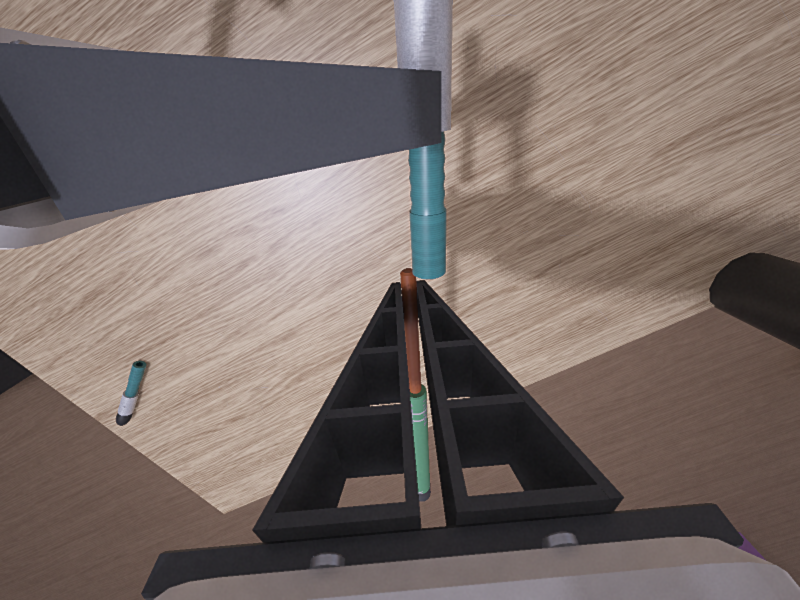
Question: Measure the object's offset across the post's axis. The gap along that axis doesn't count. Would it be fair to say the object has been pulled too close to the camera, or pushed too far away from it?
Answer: pulled
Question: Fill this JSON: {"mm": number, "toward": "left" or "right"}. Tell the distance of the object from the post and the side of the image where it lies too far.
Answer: {"mm": 7.5, "toward": "right"}
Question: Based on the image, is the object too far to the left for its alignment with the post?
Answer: No
